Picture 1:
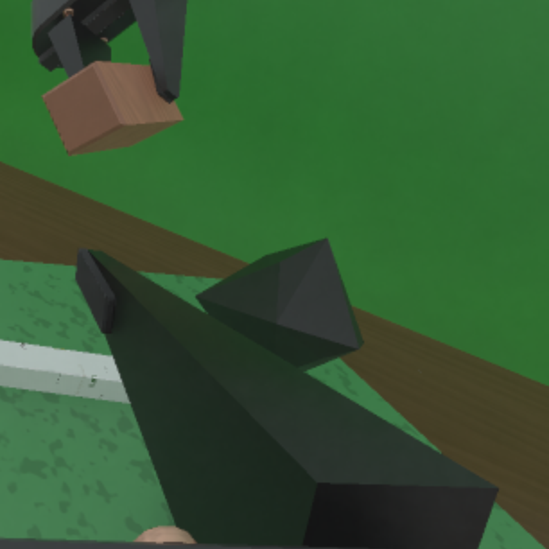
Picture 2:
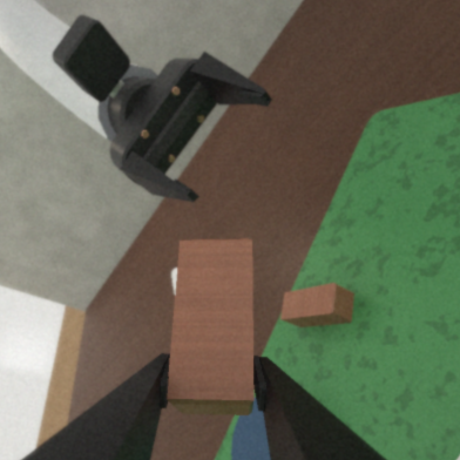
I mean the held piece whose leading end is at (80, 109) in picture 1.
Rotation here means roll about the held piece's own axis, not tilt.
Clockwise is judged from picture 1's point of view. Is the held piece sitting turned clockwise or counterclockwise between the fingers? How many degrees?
clockwise, 5°

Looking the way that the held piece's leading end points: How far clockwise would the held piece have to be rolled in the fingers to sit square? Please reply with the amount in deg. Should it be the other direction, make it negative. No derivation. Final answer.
5

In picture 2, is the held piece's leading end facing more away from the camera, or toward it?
away
